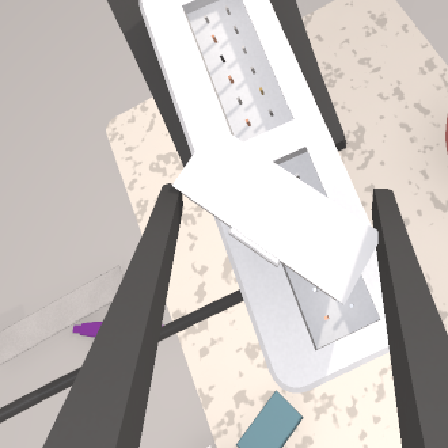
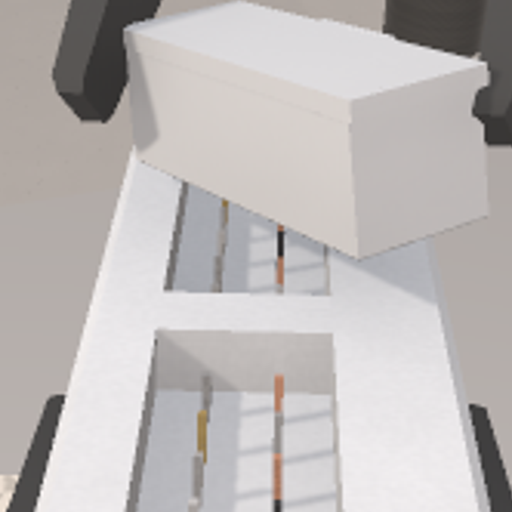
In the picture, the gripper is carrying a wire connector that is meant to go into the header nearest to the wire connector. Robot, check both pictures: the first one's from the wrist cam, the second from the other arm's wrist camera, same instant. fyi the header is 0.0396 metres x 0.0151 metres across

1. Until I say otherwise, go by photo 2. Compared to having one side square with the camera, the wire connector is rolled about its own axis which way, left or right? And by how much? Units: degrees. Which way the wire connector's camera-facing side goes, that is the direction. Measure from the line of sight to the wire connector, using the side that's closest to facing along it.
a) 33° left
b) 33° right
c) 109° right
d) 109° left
b
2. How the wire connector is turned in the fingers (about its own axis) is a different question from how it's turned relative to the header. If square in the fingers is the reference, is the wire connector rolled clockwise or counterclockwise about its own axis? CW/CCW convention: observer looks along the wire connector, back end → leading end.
Clockwise
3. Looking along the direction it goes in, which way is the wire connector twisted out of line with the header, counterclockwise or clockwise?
It's twisted 34° counterclockwise out of line.
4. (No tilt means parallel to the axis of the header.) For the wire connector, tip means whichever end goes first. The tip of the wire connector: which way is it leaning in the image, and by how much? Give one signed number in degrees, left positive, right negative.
-6°
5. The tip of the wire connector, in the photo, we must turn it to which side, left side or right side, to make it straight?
left
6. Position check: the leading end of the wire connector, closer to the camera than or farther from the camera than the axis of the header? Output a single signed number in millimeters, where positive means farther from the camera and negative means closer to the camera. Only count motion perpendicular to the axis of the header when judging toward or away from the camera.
-7
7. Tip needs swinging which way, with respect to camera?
Away from the camera.
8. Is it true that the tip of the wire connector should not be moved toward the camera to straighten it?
Yes
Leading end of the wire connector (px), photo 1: (276, 216)
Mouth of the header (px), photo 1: (310, 242)
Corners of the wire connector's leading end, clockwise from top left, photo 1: (221, 140), (370, 238), (335, 300), (184, 195)
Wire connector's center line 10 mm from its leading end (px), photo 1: (276, 212)
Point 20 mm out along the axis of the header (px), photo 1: (302, 234)
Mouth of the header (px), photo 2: (252, 205)
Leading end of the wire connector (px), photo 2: (298, 187)
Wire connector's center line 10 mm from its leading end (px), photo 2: (290, 87)
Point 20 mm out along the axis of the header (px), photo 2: (256, 17)
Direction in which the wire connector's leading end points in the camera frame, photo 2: [0.08, 0.98, 0.16]
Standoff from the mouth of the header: 5 mm
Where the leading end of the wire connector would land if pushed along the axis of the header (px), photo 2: (296, 236)
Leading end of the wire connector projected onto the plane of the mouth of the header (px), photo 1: (278, 219)
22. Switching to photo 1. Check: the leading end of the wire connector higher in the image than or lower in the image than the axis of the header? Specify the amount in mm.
5 mm higher
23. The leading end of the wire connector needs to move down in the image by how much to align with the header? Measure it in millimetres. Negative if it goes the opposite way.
5
